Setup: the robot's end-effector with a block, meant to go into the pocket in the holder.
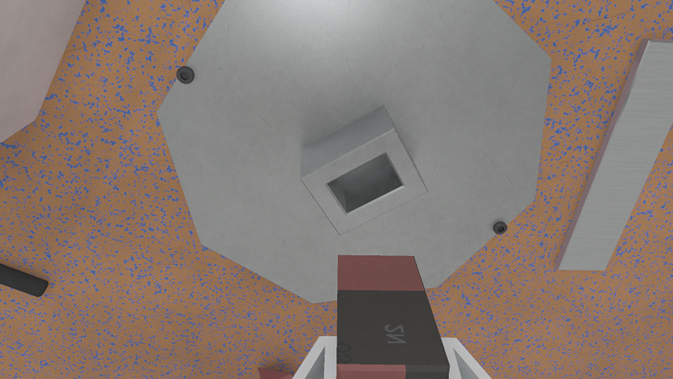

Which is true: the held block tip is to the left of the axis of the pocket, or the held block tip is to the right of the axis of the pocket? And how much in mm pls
3 mm left
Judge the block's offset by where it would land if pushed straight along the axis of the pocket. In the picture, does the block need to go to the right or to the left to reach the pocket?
It needs to go to the right.
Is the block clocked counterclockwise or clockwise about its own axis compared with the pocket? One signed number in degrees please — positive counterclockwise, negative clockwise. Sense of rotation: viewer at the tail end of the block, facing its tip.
-30.1
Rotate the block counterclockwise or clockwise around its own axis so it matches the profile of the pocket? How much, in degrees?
30.1° counterclockwise
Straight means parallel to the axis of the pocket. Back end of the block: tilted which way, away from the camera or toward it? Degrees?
Toward the camera, 10.6°
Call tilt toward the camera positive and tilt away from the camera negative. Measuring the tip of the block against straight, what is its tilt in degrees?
-10.6°
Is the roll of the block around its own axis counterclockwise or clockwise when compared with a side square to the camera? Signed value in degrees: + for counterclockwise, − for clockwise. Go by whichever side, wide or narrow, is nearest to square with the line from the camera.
-9.2
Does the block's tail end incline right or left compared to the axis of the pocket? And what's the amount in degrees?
1.5° left
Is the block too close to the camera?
No.
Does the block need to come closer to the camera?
Yes.
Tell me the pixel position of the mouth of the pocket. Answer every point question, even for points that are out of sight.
(365, 185)
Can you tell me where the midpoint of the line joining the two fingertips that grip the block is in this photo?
(386, 351)
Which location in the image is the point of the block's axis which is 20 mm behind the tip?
(380, 313)
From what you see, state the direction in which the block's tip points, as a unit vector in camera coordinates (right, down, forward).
[0.01, -0.33, 0.94]
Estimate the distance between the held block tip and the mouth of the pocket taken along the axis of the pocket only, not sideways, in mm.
44
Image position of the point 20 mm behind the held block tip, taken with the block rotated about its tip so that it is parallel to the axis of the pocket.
(384, 323)
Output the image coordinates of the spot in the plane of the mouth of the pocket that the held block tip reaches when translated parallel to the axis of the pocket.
(359, 199)
